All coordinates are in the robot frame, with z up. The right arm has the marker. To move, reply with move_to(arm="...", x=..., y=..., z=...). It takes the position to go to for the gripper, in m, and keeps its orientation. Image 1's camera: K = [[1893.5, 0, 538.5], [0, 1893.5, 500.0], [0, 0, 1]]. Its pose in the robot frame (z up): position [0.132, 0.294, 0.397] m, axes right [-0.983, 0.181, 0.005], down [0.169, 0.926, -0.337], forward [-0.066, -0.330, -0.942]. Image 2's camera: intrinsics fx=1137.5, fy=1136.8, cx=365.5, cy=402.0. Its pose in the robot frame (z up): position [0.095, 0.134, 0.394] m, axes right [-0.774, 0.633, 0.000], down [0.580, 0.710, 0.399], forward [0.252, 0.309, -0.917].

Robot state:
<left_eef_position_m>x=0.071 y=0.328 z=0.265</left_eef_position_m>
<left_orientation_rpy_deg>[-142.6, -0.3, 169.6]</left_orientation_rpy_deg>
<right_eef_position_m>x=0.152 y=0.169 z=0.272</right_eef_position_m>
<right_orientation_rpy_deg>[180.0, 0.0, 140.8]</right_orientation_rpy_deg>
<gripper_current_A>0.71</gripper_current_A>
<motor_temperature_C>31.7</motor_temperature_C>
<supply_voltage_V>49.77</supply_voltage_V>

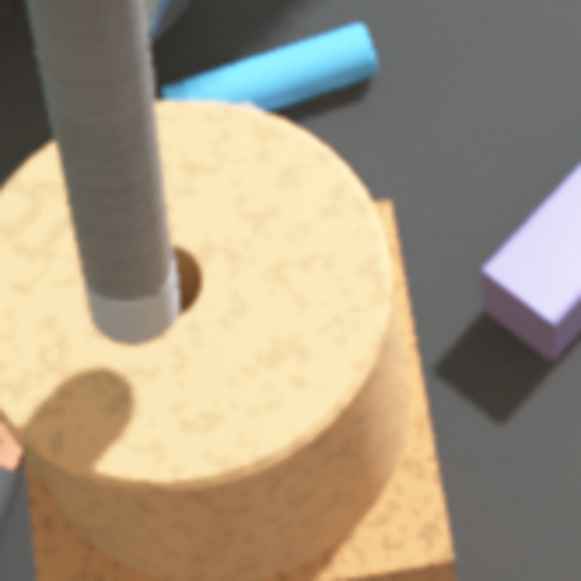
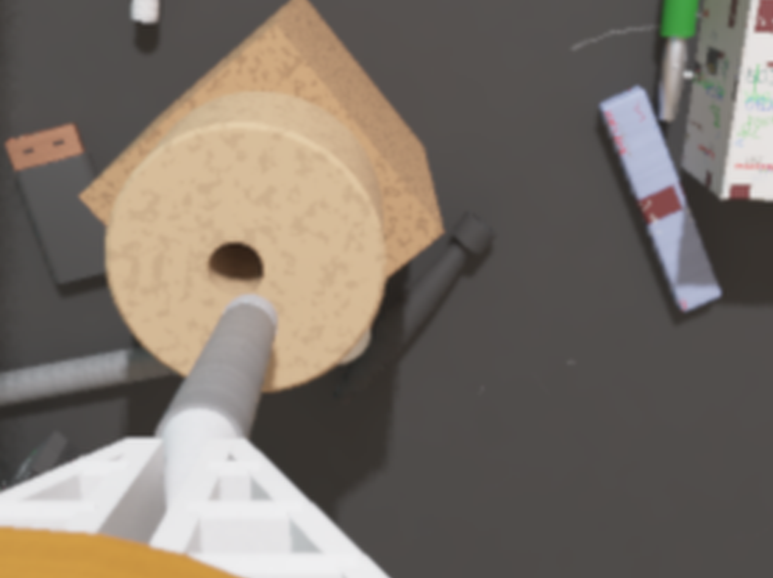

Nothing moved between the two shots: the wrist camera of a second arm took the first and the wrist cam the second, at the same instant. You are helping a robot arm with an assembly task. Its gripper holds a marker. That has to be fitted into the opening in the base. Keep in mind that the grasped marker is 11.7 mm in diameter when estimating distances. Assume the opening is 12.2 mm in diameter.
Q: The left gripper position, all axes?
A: x=0.071 y=0.328 z=0.265

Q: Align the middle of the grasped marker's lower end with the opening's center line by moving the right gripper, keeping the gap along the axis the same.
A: move_to(arm="right", x=0.150, y=0.160, z=0.272)

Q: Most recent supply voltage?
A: 49.77 V
